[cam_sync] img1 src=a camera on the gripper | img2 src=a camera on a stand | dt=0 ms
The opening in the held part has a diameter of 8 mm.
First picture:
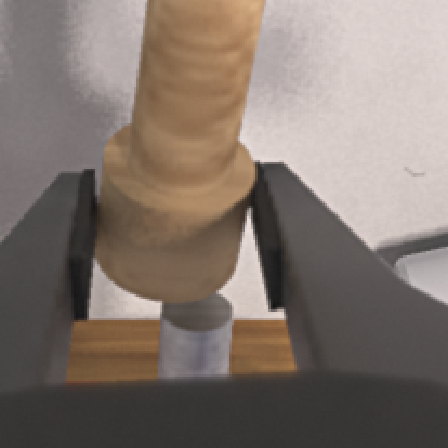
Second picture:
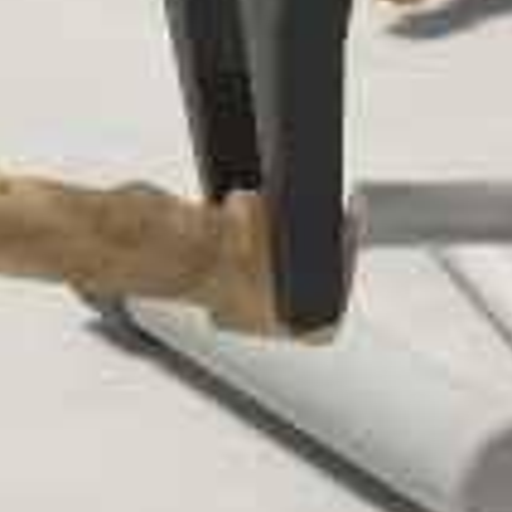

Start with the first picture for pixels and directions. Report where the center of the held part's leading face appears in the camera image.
(165, 251)
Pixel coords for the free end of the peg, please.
(197, 309)
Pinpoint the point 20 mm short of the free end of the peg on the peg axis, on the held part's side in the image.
(207, 137)
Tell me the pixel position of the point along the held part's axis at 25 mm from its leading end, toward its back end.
(196, 56)
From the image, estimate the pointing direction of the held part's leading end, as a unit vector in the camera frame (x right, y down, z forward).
[-0.14, 0.82, 0.56]
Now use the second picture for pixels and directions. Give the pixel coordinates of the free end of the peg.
(357, 215)
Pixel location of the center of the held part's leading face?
(334, 276)
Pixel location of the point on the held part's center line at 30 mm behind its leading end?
(65, 234)
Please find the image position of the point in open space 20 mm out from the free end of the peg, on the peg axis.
(179, 220)
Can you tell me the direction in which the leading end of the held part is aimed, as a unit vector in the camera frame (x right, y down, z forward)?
[0.93, 0.18, 0.32]
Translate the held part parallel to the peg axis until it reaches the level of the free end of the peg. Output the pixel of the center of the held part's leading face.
(362, 275)
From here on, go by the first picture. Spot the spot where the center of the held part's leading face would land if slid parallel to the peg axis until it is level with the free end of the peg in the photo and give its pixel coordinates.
(164, 276)
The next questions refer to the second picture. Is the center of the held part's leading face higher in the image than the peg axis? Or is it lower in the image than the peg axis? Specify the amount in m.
lower, 0.006 m
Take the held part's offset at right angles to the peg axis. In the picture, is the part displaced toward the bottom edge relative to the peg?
Yes
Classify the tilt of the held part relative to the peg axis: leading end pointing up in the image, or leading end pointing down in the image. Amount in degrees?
down, 10°
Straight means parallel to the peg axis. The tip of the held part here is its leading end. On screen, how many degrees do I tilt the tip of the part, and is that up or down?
10°, up
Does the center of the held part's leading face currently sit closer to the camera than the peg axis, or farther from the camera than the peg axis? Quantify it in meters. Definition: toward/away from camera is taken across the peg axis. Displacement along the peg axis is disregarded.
closer, 0.001 m
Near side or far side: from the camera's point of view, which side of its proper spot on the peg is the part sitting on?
Near side
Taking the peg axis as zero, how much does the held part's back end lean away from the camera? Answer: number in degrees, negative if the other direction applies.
1
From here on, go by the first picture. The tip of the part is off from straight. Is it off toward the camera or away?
away
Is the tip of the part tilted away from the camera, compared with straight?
Yes
